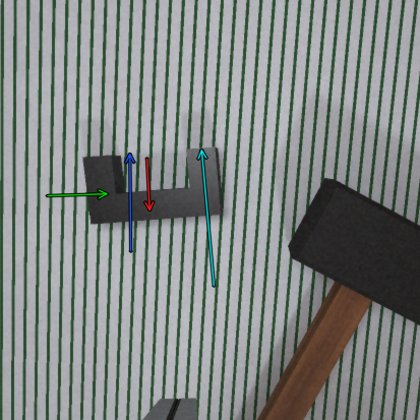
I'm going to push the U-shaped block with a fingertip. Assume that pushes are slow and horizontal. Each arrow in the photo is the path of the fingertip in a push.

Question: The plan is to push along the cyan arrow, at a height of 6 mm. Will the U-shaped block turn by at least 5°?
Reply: Yes.
